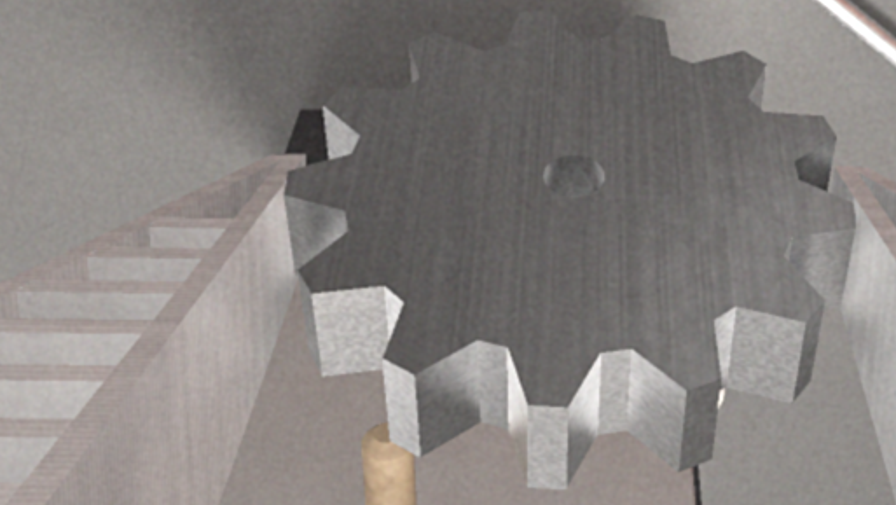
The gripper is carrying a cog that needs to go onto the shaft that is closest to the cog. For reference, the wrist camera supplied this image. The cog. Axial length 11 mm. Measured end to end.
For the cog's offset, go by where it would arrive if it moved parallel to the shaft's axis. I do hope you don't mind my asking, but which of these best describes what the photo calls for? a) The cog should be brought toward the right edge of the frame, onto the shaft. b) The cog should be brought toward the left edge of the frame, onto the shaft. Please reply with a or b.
b

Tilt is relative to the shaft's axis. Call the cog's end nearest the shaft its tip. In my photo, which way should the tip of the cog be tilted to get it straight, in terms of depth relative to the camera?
Toward the camera
